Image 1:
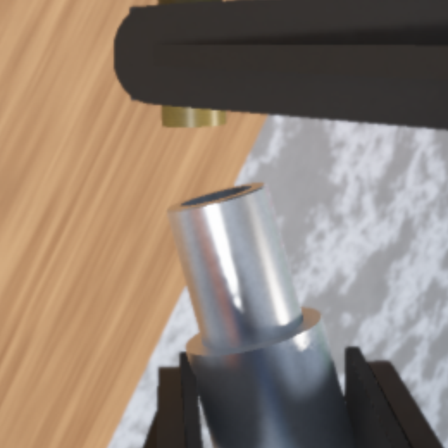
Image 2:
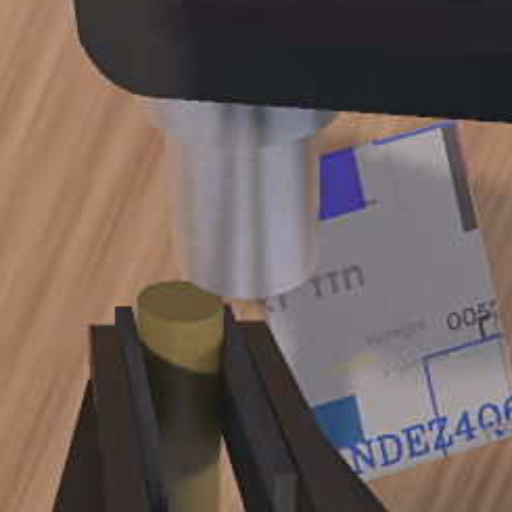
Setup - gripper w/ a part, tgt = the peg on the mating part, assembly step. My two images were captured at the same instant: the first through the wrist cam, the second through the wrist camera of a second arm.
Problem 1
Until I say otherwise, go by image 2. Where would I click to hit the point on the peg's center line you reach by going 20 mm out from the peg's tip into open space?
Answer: (180, 142)
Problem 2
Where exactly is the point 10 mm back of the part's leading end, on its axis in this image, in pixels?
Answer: (242, 177)
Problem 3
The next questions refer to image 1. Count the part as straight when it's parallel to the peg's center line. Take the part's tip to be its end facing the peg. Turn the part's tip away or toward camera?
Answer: toward
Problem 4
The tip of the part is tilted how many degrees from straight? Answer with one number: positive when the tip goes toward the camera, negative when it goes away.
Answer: -3.1°
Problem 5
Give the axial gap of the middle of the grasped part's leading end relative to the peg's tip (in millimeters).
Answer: 10
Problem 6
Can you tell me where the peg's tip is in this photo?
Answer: (194, 124)
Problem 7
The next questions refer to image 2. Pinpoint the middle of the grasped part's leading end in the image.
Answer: (244, 252)
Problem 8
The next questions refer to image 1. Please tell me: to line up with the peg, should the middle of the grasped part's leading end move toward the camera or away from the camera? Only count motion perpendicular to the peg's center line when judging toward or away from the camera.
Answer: away
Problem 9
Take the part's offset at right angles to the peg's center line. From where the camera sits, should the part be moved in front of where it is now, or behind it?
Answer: behind
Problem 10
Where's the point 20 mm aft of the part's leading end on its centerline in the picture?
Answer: (251, 325)
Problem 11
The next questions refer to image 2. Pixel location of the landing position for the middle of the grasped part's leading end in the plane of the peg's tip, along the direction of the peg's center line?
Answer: (242, 333)
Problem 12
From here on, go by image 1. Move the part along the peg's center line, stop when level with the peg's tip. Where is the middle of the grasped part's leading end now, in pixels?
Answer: (213, 129)
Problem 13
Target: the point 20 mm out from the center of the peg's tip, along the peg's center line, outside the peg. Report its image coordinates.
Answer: (197, 249)
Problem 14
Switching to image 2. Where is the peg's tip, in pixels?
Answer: (180, 300)
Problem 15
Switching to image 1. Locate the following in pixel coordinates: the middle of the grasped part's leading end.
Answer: (215, 195)
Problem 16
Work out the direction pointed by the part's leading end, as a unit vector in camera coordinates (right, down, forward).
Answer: [-0.27, -0.96, -0.04]
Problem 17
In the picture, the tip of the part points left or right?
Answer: left
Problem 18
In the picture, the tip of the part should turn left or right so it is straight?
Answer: right
